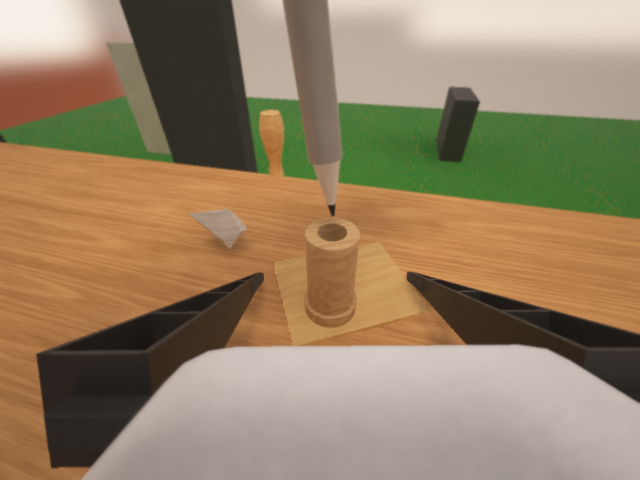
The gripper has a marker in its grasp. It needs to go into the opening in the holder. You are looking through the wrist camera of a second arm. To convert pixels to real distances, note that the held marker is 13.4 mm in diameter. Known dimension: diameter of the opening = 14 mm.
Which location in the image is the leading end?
[333, 215]

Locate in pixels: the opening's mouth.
[332, 232]

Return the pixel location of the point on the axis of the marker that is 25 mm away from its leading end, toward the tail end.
[326, 161]

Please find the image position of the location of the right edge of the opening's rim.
[347, 232]

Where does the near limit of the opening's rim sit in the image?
[331, 241]

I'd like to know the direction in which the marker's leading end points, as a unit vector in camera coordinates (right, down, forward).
[0.14, 0.80, 0.58]

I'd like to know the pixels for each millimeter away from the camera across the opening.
1.3

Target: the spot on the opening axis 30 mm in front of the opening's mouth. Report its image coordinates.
[333, 171]

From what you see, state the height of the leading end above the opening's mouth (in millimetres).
9

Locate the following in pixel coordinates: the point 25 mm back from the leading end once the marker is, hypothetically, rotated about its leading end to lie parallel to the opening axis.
[334, 162]

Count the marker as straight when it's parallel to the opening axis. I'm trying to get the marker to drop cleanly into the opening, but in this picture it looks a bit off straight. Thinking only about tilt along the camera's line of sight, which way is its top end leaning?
Away from the camera

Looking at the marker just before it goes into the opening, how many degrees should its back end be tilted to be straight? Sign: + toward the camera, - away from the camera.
+2°

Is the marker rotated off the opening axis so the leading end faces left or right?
Right

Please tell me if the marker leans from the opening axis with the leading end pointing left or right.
Right
